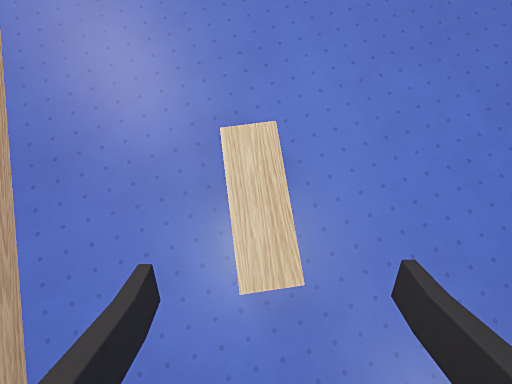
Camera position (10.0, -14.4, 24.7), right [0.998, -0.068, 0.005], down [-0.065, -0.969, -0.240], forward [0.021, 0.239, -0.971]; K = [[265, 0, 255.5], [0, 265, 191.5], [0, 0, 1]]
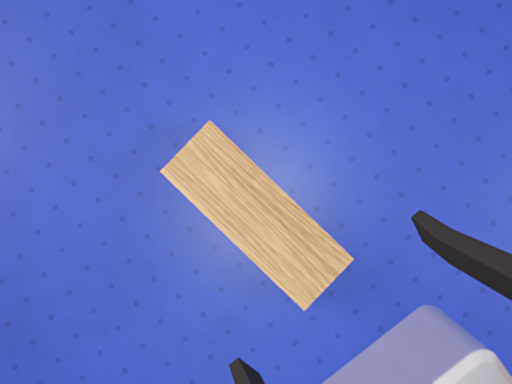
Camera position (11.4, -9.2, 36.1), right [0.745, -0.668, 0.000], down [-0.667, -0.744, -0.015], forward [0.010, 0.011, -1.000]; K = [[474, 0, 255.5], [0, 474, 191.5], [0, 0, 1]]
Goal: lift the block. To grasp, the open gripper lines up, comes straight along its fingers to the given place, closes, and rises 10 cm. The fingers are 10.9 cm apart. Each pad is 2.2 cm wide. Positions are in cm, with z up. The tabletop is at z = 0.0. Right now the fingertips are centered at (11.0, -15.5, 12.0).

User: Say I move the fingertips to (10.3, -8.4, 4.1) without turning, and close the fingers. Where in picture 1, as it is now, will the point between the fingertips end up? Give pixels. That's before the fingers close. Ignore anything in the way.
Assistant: (253, 180)

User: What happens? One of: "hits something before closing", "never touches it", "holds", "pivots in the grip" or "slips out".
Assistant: holds
